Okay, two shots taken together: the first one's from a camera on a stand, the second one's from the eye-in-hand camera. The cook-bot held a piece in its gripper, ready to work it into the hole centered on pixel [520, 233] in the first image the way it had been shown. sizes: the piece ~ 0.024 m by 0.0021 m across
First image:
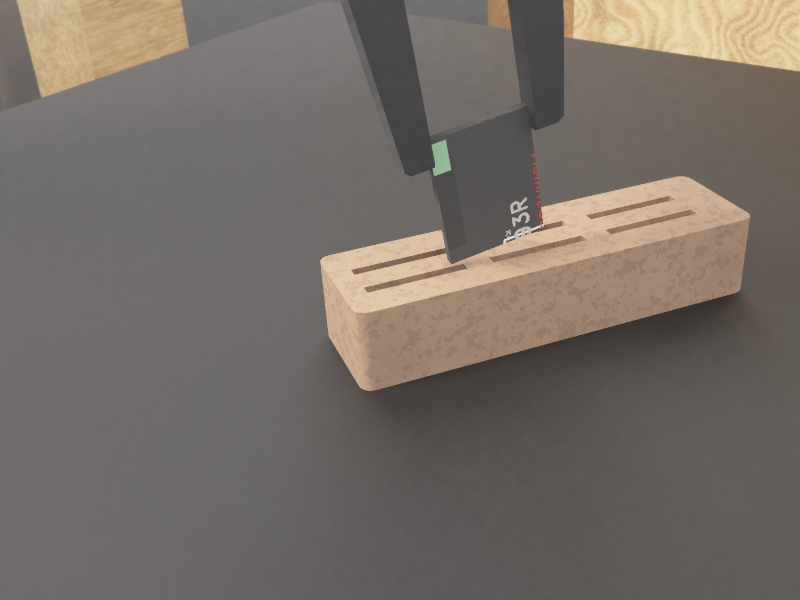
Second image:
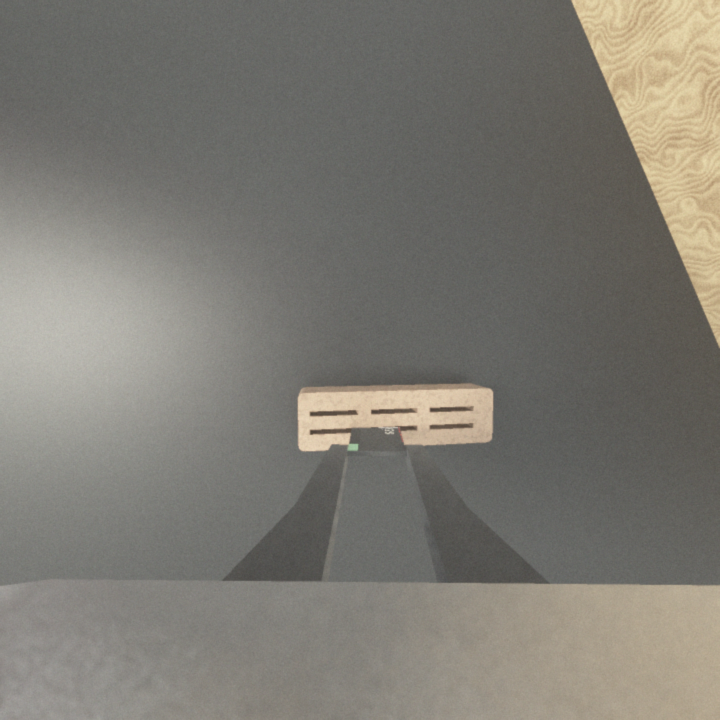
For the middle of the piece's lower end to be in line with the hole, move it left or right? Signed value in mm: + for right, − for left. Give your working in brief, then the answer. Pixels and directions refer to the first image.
Leading end at [496, 244], hole at [520, 233]
Gap along the axis ≈ 3.2 mm
Pushed straight in, it lands at [496, 256]
Its miss has a component of 24.4 px left
Scale that way ≈ 4.2 px/mm
Offset = 24.4 / 4.2 = 5.8 mm
Final answer: 5.8

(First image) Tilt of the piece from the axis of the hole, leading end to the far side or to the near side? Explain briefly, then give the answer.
Leading end at [496, 244]
30 mm back along its center line: [477, 129]
If it were straight, that would be at [494, 121]
The difference has a component of 5.4 px to the near side
At about 1.67 px/mm, that's 5.4 / 1.67 = 3.2 mm
Its tail end leans asin(3.2 / 30) = 6° that way, so its leading end points to the far side
Final answer: far side

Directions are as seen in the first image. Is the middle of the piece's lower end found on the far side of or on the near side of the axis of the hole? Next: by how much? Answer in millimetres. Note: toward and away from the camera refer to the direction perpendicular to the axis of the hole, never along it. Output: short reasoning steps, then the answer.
The first image: leading end at [496, 244], hole at [520, 233]
The second image: leading end at [375, 429], hole at [394, 411]
Let g be the gap along the axis, d the offset away from the first image's camera, and s the offset to the right in the first image
s ≈ -5.8 mm
In the first image it looks -2.6 mm out along the axis: 0.89 g + 0.45 d + 0.01 s = -2.6
In the second image it looks 13.1 mm across the axis (down is positive): -0.96 d - 0.29 s = 13.1
Solving: g = 3.2 mm, d = -11.9 mm
Final answer: 11.9 mm to the near side
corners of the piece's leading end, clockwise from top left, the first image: [447, 260], [539, 224], [543, 228], [451, 264]
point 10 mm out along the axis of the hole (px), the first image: [520, 195]
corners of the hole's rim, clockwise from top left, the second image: [371, 409], [417, 407], [417, 412], [371, 414]
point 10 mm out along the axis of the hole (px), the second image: [399, 415]
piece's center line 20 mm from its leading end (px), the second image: [376, 443]
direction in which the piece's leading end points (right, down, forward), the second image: [0.01, -0.11, 0.99]
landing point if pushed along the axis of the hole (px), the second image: [374, 427]
